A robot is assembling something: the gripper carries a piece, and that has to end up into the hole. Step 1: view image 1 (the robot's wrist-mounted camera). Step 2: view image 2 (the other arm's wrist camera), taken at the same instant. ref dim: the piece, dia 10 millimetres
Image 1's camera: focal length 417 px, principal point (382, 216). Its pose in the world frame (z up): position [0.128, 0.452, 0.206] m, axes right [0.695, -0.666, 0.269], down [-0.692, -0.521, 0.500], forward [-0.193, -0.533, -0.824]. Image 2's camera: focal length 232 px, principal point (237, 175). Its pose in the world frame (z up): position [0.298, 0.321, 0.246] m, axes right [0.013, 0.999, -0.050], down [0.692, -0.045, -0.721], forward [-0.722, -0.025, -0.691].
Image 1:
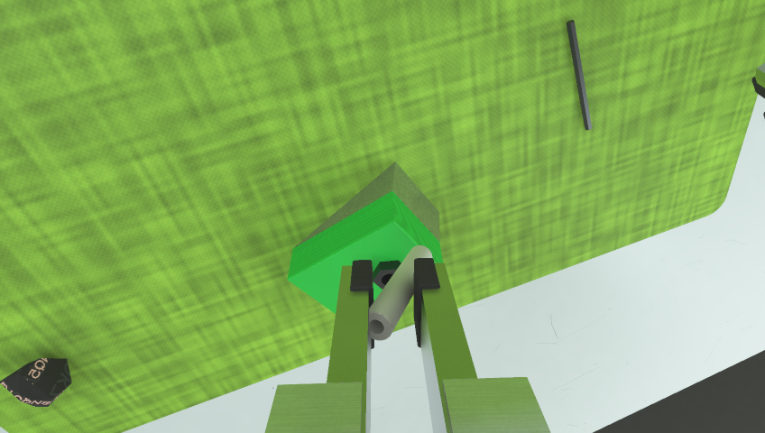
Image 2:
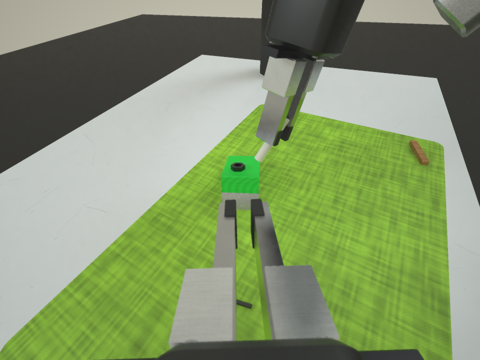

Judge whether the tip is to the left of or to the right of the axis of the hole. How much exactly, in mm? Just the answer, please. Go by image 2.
Right, 25 mm
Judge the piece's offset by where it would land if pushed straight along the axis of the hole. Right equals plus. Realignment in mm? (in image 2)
-25 mm
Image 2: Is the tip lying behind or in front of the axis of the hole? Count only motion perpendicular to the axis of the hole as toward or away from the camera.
In front
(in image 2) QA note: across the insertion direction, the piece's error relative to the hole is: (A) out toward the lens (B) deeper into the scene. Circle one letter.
A
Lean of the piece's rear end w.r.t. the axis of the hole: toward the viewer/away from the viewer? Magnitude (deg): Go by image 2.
Away, 1.6 degrees
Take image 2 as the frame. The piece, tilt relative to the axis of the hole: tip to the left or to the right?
Left
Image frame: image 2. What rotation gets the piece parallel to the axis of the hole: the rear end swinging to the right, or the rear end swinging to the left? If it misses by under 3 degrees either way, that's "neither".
Left
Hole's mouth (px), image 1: (390, 279)
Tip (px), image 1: (420, 256)
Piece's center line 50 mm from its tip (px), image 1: (382, 317)
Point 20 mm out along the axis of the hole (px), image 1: (392, 311)
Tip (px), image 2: (258, 159)
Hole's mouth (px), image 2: (237, 165)
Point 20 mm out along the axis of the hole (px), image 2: (237, 150)
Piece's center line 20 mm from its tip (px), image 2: (267, 145)
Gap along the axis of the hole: 22 mm
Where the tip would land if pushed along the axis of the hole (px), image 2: (257, 176)
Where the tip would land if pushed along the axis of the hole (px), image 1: (416, 221)
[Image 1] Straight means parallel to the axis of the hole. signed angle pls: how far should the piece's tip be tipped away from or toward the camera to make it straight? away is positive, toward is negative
-25.3°
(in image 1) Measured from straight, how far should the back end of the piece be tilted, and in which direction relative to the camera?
25.3°, away from the camera
